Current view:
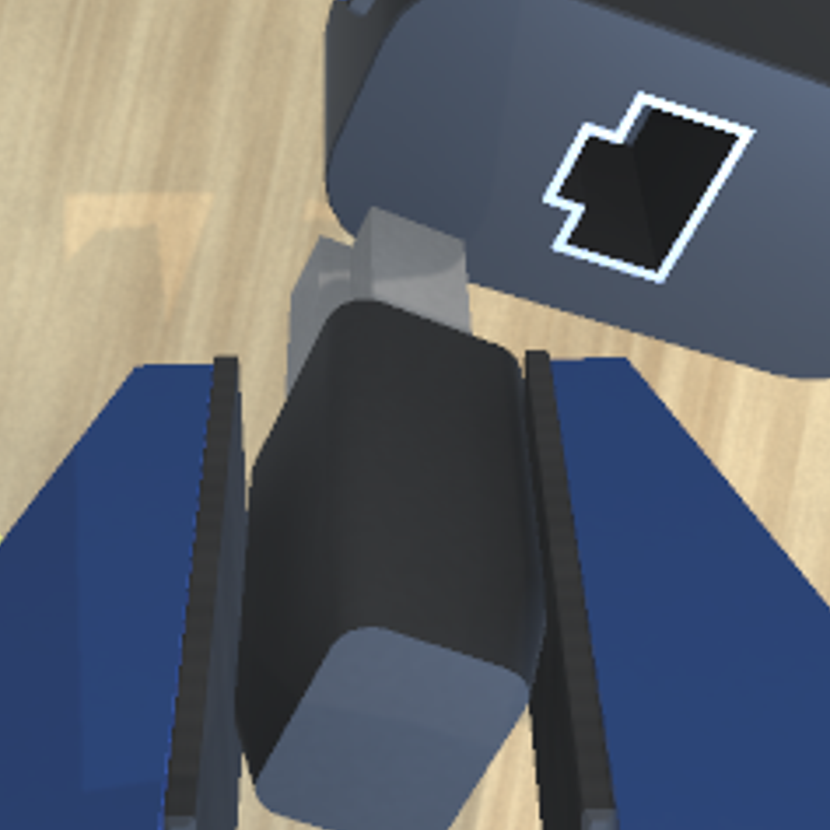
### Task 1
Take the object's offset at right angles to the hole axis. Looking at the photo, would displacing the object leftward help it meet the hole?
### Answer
No

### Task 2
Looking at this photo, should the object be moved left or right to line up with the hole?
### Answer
It should be moved right.

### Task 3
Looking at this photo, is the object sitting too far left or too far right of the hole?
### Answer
It's sitting too far left.

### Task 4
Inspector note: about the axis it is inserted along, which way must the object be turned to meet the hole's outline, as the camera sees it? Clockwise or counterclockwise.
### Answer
counterclockwise

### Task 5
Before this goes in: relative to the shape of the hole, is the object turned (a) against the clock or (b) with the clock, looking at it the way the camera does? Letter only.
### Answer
b

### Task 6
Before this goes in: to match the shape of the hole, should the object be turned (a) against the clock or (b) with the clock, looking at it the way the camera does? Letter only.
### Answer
a

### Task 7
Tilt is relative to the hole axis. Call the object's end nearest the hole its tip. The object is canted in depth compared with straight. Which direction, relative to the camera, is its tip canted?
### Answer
Away from the camera

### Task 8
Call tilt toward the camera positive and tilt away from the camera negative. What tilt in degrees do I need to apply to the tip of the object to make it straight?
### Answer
+7.1°

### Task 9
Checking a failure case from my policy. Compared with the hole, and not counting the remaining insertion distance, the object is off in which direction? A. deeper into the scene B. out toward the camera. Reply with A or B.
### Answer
A
